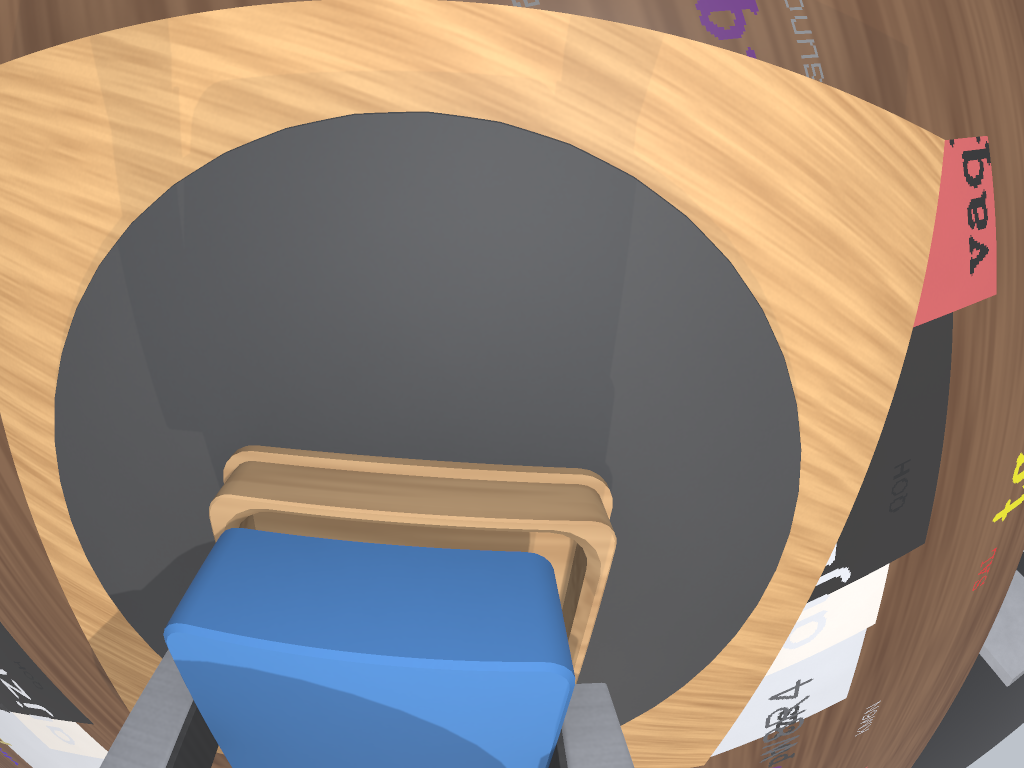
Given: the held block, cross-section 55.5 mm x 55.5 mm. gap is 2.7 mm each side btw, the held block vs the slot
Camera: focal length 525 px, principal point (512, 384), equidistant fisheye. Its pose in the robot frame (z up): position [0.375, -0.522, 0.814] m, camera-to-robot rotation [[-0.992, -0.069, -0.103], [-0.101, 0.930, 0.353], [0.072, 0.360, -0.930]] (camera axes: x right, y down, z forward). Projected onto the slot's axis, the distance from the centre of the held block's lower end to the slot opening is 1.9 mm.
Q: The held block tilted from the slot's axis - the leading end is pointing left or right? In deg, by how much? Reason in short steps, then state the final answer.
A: Leading end at (386, 654)
20 mm back along its center line: (374, 744)
If it were straight, that would be at (375, 744)
The difference has a component of 1.1 px left
At about 6.3 px/mm, that's 1.1 / 6.3 = 0.2 mm
Its back end leans asin(0.2 / 20) = 1° that way, so its leading end points right
Answer: right, 1°
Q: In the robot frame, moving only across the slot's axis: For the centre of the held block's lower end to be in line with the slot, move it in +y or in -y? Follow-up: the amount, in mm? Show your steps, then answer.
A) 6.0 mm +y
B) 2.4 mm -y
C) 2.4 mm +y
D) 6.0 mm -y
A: Move right ≈ 4.1 mm, along [-0.99, 0.11, 0.00]
Move away from the camera ≈ 2.0 mm, along [0.11, 0.99, 0.00]
y: 4.1 × 0.11 + 2.0 × 0.99 = 2.4 mm
Answer: C
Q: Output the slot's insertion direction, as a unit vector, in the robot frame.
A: [0.00, 0.00, -1.00]
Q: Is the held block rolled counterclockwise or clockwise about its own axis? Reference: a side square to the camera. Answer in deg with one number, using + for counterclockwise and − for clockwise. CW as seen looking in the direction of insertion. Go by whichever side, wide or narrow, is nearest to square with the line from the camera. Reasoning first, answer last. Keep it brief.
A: Across its leading end, its midline runs from (250, 635) to (531, 660)
Square to the camera, that would run from (247, 622) to (527, 672)
So it's rolled about 8° counterclockwise
Answer: 8
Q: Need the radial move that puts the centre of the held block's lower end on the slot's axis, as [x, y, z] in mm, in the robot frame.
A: [-3.9, 2.4, 0.0]
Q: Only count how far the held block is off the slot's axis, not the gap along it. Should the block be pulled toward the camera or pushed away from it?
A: pushed
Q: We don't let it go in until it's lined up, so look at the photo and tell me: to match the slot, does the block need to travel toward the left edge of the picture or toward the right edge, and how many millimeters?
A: Toward the right edge, 4.1 mm
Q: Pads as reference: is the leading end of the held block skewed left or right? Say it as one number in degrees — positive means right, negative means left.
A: 0
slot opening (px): (408, 656)
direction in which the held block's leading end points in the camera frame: [-0.06, -0.36, 0.93]
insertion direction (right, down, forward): [-0.07, -0.36, 0.93]
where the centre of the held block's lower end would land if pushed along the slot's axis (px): (387, 646)
